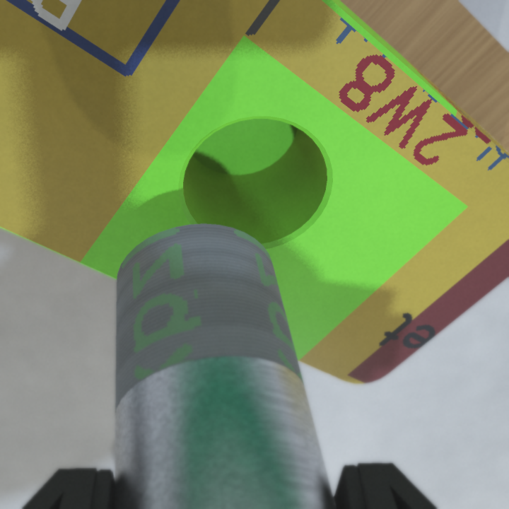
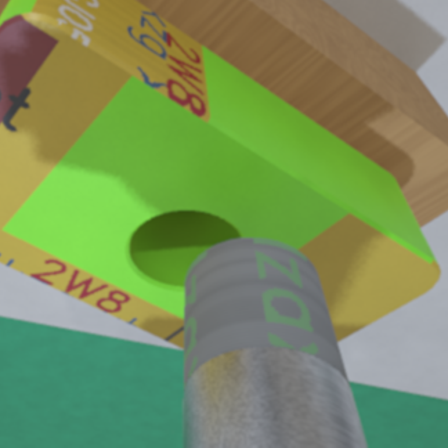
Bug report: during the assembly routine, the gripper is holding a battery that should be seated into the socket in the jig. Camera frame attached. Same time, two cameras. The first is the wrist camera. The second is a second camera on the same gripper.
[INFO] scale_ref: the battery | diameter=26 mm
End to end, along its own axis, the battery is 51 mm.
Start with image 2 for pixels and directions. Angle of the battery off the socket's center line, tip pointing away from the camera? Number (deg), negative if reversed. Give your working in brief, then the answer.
Tip at (250, 287)
20 mm back along its center line: (263, 377)
If it were straight, that would be at (266, 387)
The difference has a component of 8.2 px towards the camera
At about 3.18 px/mm, that's 8.2 / 3.18 = 2.6 mm
Its rear end leans asin(2.6 / 20) = 7° that way, so its tip points away from the camera
So: 7
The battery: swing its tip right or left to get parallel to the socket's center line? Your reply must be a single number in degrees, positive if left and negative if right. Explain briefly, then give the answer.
Tip at (250, 287)
20 mm back along its center line: (263, 377)
If it were straight, that would be at (266, 387)
The difference has a component of 2.9 px left
At about 6.17 px/mm, that's 2.9 / 6.17 = 0.5 mm
Its rear end leans asin(0.5 / 20) = 1° that way, so its tip points right
So: 1
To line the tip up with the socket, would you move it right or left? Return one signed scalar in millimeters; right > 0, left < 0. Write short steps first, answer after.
Tip at (250, 287), socket at (186, 253)
Gap along the axis ≈ 14.8 mm
Pushed straight in, it lands at (242, 230)
Its miss has a component of 57.8 px right
Scale that way ≈ 4.51 px/mm
Offset = 57.8 / 4.51 = 12.8 mm
So: -12.8
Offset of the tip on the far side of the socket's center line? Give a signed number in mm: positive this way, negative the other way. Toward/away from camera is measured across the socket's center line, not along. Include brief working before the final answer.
Image 2: tip at (250, 287), socket at (186, 253)
Image 1: tip at (196, 280), socket at (256, 189)
Let g be the gap along the axis, d the offset away from image 2's camera, and s the offset to the right in image 2
s ≈ 12.8 mm
In image 2 it looks 6.6 mm out along the axis: 0.76 g + 0.64 d - 0.04 s = 6.6
In image 1 it looks 12.2 mm out along the axis: 0.53 g - 0.84 d - 0.09 s = 12.2
Solving: g = 14.9 mm, d = -6.5 mm
So: -6.5
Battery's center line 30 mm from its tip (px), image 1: (217, 450)
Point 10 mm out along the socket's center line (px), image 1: (264, 220)
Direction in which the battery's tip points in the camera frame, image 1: [-0.16, -0.70, 0.69]
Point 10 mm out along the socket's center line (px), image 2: (187, 290)
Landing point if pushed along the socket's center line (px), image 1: (192, 229)
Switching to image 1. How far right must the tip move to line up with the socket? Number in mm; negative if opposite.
12.8
